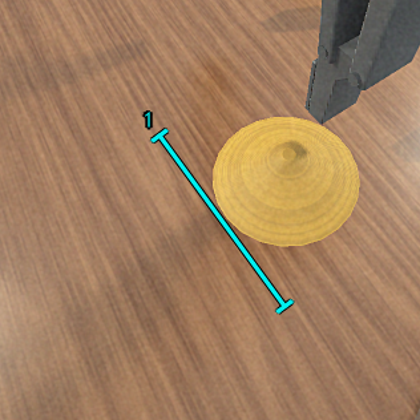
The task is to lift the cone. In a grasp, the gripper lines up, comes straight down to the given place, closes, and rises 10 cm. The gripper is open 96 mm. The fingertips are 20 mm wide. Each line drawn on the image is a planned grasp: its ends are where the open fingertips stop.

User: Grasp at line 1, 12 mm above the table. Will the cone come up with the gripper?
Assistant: No.
